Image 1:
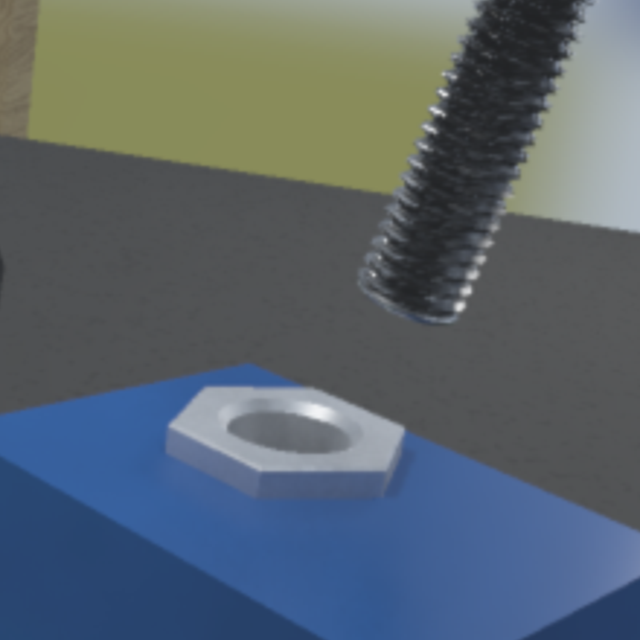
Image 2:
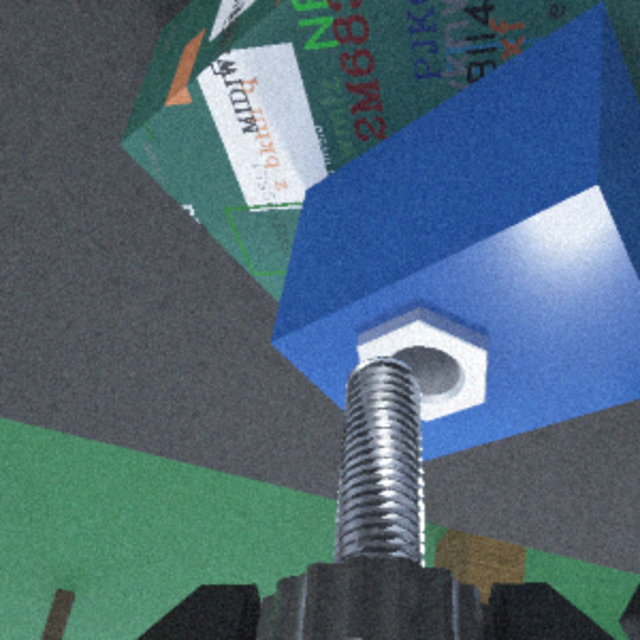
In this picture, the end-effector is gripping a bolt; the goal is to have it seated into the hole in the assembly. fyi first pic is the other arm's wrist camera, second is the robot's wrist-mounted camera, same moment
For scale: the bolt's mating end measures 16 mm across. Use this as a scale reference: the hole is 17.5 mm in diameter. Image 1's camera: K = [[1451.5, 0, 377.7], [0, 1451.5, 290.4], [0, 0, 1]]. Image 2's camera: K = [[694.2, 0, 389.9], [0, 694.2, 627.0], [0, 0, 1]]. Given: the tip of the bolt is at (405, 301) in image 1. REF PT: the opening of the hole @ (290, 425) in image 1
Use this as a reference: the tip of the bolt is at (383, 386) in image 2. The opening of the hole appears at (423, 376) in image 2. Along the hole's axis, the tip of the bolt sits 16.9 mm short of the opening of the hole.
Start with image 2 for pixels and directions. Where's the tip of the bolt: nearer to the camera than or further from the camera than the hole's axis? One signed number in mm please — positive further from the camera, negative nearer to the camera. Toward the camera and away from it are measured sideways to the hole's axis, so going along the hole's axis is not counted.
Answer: -15.4
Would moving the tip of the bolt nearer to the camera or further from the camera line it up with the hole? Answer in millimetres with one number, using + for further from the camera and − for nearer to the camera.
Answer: 15.4
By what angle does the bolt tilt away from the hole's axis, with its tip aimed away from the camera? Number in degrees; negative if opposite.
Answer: 12
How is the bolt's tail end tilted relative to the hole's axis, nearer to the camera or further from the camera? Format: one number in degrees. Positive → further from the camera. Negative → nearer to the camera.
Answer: -12
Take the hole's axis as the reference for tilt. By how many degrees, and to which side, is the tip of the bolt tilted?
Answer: 5° to the left
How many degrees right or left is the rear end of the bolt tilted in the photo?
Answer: 5° right.
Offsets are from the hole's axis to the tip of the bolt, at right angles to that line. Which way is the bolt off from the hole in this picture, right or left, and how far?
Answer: Left, 8.4 mm
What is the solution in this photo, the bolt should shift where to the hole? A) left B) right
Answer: B
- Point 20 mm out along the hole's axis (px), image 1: (311, 287)
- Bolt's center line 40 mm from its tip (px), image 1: (517, 41)
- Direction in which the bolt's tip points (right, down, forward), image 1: [-0.37, 0.88, 0.29]
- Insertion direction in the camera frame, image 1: [-0.15, 0.95, 0.26]
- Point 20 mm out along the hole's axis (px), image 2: (413, 447)
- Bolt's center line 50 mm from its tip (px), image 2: (378, 580)
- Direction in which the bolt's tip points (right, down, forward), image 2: [0.02, -0.85, 0.53]
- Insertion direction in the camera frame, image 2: [0.12, -0.93, 0.34]
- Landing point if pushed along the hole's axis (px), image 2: (393, 323)
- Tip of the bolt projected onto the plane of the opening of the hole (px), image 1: (387, 412)
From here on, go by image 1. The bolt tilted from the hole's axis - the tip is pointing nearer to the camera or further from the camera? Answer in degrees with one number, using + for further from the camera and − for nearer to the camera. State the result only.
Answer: 3
